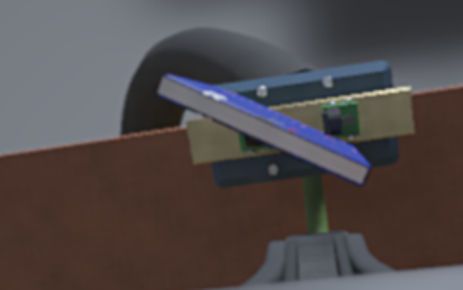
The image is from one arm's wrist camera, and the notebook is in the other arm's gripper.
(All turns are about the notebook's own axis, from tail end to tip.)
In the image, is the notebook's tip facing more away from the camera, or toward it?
toward
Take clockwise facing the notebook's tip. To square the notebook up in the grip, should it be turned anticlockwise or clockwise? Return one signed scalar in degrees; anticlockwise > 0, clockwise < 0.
31
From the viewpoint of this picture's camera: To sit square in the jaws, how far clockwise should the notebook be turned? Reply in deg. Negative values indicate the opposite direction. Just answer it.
-31
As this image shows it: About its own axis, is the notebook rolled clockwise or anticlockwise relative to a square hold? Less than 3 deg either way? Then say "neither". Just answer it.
clockwise
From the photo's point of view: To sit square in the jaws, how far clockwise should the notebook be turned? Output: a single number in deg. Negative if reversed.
-31
